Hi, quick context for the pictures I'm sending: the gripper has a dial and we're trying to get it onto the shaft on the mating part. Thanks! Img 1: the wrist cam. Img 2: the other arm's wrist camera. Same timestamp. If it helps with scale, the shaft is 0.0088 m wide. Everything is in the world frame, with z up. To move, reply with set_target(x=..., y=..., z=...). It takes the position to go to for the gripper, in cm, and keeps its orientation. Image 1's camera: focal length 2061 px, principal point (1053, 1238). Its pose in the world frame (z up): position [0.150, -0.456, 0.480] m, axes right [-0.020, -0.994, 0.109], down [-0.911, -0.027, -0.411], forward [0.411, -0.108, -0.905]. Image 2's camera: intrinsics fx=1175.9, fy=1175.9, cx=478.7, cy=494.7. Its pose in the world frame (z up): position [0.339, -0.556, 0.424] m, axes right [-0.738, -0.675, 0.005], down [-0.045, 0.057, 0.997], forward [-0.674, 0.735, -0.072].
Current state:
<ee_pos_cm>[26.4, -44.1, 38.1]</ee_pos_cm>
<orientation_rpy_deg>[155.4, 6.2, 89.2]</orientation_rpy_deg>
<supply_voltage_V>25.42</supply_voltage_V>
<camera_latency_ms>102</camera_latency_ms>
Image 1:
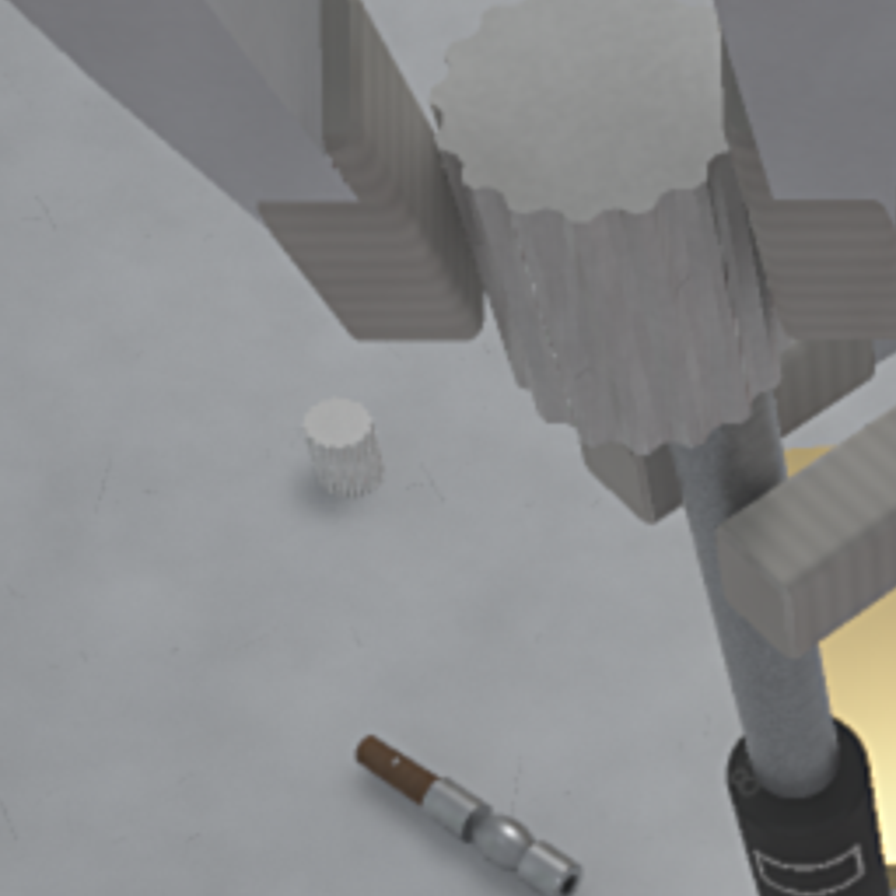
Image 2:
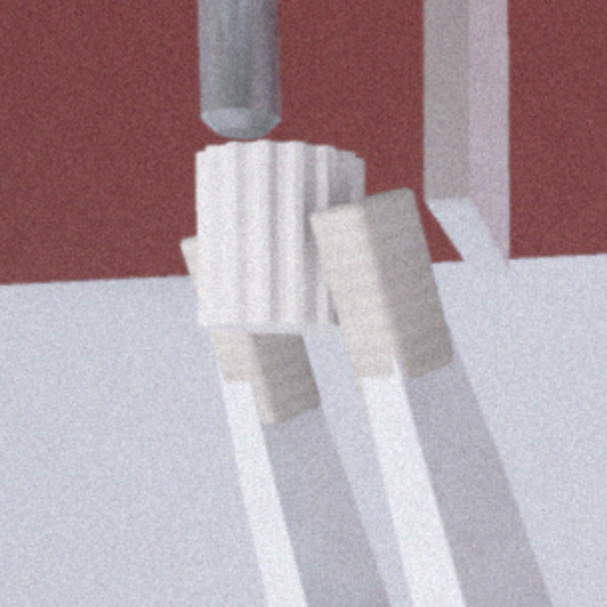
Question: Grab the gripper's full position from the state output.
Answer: [26.4, -44.1, 38.1]

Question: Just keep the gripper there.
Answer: set_target(x=26.4, y=-44.1, z=38.1)
